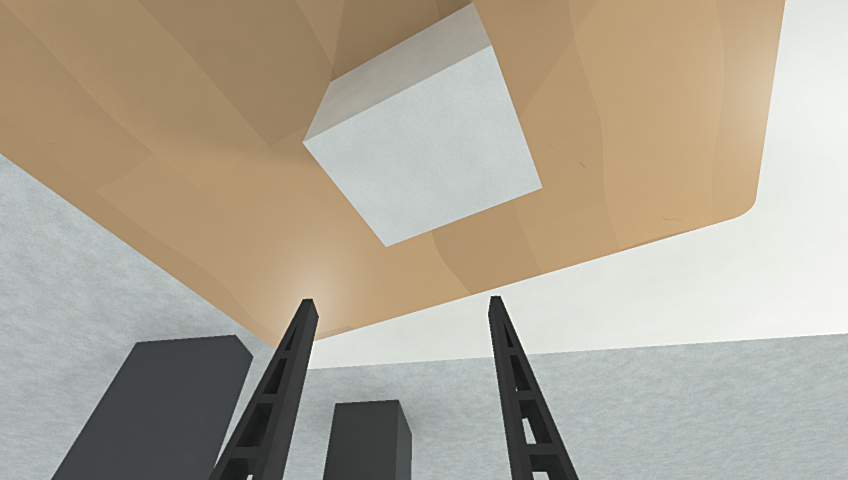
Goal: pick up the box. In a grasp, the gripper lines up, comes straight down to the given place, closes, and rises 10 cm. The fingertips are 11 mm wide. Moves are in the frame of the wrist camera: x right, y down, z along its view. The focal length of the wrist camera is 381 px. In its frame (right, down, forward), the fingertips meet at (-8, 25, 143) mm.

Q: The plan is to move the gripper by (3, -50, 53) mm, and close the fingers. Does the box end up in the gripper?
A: No

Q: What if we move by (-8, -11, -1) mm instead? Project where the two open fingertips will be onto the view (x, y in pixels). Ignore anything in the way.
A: (292, 279) and (467, 276)

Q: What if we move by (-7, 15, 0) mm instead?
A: (296, 346) and (469, 344)

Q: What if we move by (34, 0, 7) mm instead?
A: (408, 304) and (573, 302)

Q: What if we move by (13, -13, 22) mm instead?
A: (361, 268) and (511, 266)

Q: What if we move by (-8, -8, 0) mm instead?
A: (294, 287) and (467, 284)

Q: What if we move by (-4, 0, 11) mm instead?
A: (313, 303) and (475, 300)

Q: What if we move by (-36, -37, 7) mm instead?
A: (230, 210) and (394, 207)

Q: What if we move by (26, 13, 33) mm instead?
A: (391, 324) and (533, 322)
